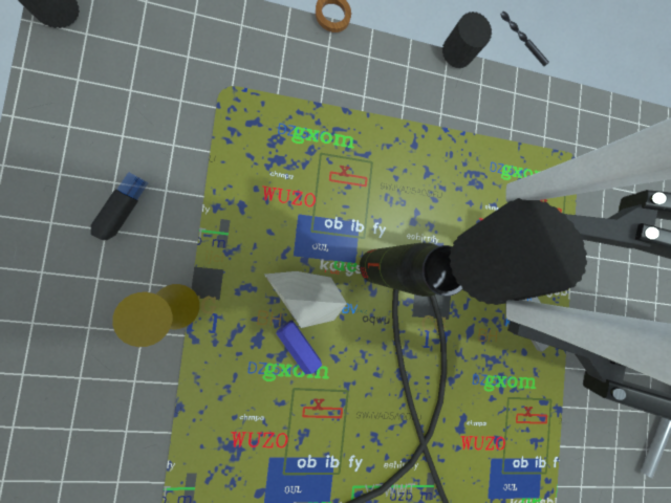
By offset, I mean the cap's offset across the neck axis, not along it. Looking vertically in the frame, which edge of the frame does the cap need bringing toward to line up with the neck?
The bottom edge
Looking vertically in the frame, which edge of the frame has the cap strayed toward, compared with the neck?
The top edge
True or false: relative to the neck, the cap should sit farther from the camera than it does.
False
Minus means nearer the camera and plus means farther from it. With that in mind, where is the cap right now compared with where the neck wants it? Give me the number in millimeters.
+5 mm
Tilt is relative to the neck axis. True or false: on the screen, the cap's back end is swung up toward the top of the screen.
True
